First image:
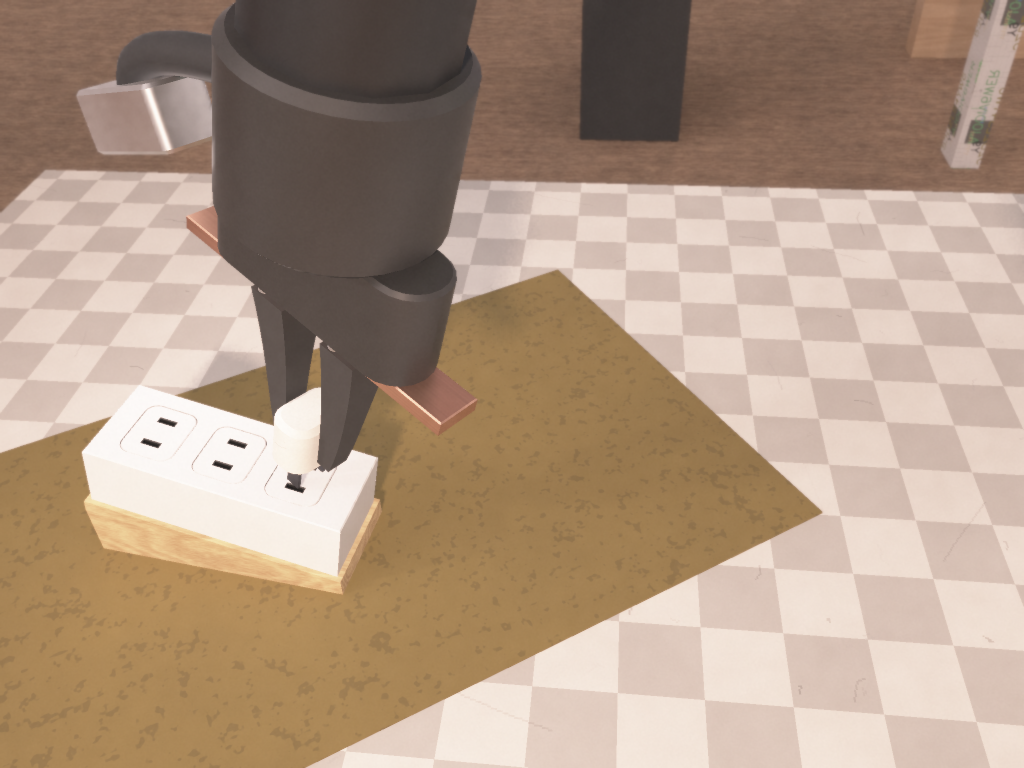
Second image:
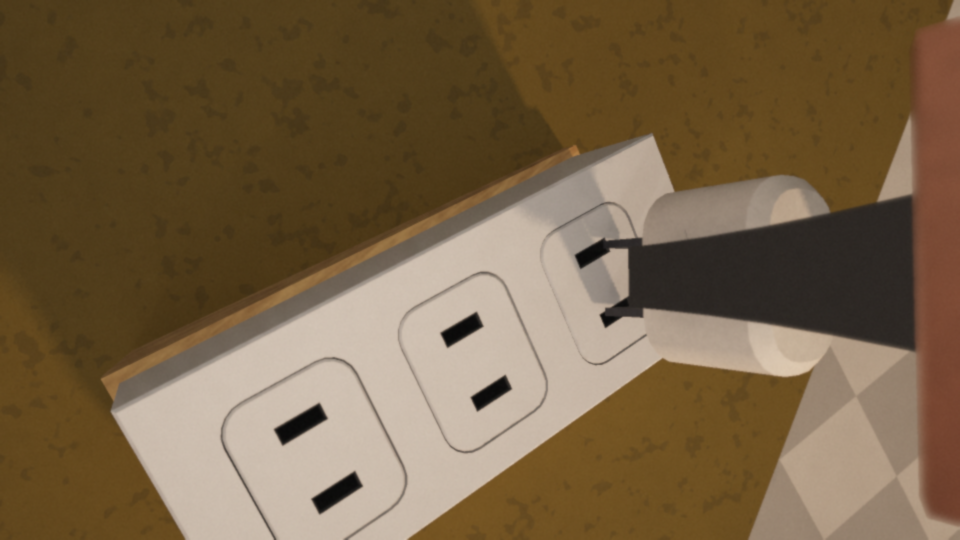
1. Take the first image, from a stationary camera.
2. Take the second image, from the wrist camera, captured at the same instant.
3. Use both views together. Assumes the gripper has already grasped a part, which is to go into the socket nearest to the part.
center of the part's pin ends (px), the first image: x=306, y=475
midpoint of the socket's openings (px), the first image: x=301, y=476
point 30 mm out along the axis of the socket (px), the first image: x=302, y=424
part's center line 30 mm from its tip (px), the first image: x=311, y=425
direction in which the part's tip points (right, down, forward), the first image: [-0.21, 0.69, 0.69]
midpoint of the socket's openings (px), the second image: x=604, y=282
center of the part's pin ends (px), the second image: x=615, y=277
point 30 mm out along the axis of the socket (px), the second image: x=723, y=283
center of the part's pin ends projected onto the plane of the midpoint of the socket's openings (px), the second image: x=611, y=278
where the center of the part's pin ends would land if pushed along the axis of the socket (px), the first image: x=306, y=477

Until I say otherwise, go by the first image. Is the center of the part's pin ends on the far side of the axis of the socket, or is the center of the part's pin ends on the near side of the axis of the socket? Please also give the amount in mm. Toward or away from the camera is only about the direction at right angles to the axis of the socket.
near side, 0.6 mm

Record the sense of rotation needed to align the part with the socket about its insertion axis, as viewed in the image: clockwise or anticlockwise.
anticlockwise

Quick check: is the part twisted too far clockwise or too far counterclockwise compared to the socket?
clockwise

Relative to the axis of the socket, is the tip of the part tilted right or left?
left

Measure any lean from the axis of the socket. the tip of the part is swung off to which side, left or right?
left

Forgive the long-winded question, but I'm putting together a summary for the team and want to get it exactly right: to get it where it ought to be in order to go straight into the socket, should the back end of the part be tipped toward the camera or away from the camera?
Away

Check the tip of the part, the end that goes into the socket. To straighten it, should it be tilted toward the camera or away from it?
Toward the camera

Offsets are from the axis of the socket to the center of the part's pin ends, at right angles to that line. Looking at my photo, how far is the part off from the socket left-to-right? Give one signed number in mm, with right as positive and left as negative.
+1.7 mm

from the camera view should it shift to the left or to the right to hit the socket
to the left

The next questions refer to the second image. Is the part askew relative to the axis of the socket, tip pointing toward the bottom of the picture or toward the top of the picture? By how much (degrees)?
0 degrees
